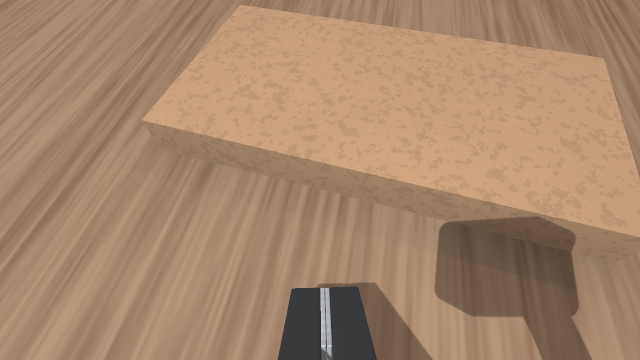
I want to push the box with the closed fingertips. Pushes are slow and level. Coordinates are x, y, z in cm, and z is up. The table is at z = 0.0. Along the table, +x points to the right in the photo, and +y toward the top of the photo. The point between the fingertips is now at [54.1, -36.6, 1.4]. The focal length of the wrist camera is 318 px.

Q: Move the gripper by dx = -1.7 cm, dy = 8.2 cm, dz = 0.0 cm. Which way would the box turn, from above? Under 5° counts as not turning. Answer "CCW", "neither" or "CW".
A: CW

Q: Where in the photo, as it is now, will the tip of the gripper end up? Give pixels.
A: [288, 126]

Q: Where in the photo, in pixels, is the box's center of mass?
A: [383, 103]

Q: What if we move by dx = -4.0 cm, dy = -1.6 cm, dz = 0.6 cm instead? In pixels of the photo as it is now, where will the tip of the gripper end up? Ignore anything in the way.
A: [192, 353]

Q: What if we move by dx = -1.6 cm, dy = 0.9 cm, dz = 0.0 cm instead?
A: [279, 276]

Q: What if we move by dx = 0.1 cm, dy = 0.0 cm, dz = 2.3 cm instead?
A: [328, 281]

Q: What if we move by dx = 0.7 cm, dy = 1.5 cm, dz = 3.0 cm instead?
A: [348, 221]
